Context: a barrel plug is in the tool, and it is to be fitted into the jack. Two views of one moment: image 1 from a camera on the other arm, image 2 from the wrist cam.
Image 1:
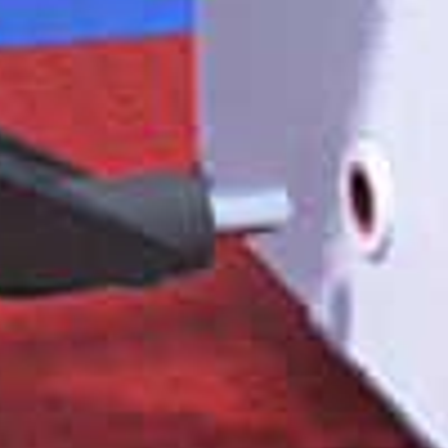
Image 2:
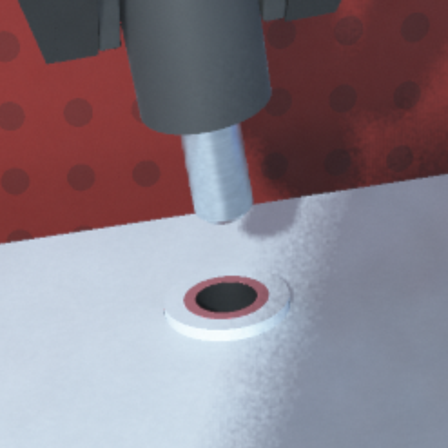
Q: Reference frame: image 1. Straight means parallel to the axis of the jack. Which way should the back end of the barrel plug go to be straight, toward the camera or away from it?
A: Away from the camera, by 6°.
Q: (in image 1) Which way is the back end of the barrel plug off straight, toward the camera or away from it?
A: Toward the camera, by 6°.
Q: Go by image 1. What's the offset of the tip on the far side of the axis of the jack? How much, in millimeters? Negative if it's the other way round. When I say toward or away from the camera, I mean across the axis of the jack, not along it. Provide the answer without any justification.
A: 0
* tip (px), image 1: x=283, y=204
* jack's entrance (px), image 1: x=361, y=198
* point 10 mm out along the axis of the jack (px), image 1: x=276, y=211
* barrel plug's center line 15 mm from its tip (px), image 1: x=157, y=223
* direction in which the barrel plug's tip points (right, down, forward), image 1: [0.88, -0.15, 0.46]
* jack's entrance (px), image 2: x=226, y=297
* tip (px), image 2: x=225, y=213
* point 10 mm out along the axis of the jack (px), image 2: x=218, y=202
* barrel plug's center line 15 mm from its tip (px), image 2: x=197, y=58
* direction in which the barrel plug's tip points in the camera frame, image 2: [0.19, 0.71, 0.67]
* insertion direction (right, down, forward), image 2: [0.10, 0.76, 0.64]
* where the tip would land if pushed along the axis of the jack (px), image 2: x=231, y=298
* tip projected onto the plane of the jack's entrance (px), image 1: x=360, y=193
